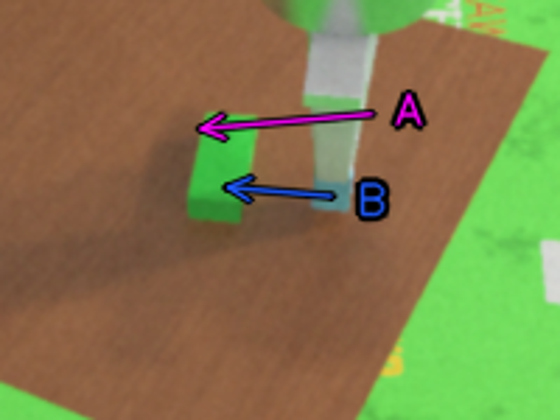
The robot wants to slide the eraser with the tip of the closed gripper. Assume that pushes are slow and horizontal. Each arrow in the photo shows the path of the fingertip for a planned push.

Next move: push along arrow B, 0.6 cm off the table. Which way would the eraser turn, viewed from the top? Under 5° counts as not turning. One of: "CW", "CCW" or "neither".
CW
